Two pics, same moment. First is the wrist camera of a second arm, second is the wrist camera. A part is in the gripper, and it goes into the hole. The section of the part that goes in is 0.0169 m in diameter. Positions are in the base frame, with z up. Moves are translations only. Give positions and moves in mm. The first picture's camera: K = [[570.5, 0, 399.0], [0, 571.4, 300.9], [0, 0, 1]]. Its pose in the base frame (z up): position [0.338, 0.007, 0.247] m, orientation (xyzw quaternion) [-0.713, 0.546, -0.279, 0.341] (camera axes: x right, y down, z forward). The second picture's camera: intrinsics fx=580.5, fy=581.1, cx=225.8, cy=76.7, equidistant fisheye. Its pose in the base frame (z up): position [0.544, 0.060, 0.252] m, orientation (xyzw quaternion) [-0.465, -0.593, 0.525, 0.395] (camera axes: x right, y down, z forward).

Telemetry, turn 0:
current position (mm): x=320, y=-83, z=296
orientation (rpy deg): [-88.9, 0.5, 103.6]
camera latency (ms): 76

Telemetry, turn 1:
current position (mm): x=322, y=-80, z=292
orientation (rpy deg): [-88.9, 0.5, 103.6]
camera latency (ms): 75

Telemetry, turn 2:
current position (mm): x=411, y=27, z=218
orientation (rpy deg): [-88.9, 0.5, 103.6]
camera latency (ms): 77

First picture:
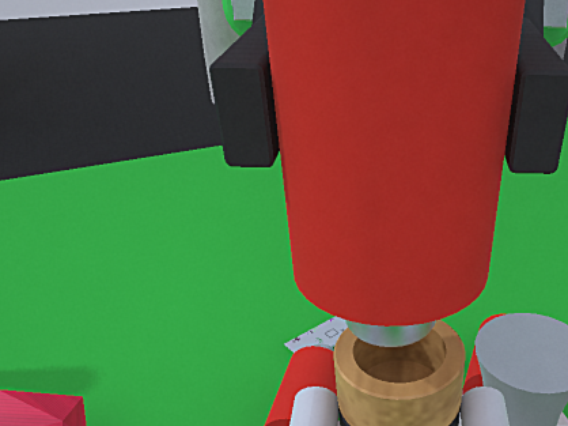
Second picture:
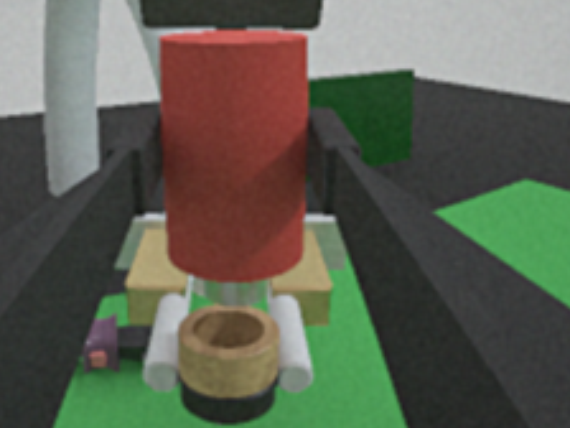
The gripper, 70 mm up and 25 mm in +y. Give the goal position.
x=411, y=52, z=288
